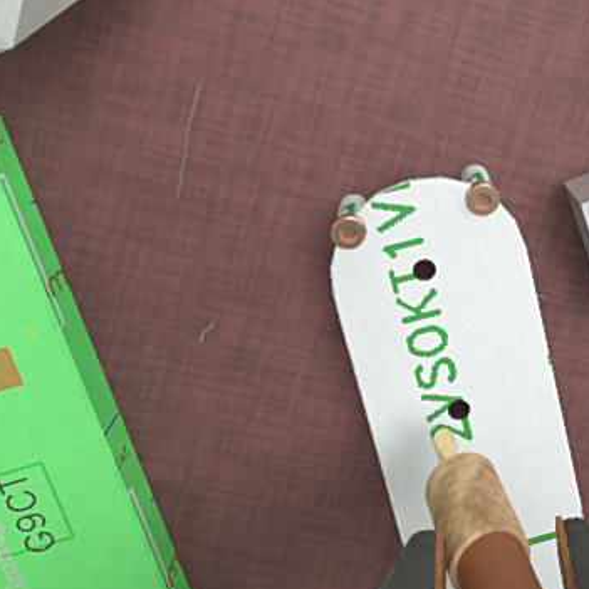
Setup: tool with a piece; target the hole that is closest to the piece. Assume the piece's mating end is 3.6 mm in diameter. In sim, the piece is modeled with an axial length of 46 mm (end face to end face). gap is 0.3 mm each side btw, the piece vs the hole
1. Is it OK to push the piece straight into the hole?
Not yet. Swing the piece's back end 10 degrees left, pivoting on its leading end. Move the piece 3 mm right and 3 mm farther from the camera. Then push it straight in.
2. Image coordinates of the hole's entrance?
(459, 409)
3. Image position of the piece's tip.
(442, 436)
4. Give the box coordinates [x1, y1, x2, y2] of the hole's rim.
[447, 399, 470, 420]
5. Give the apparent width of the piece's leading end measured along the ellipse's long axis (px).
18
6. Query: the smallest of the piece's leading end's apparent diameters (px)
15
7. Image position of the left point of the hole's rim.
(447, 411)
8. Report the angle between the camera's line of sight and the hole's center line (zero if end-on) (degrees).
35
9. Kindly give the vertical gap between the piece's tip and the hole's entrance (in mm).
10
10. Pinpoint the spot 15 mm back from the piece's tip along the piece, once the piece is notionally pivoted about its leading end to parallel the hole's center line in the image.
(449, 507)
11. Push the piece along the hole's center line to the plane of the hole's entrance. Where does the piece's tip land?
(438, 399)
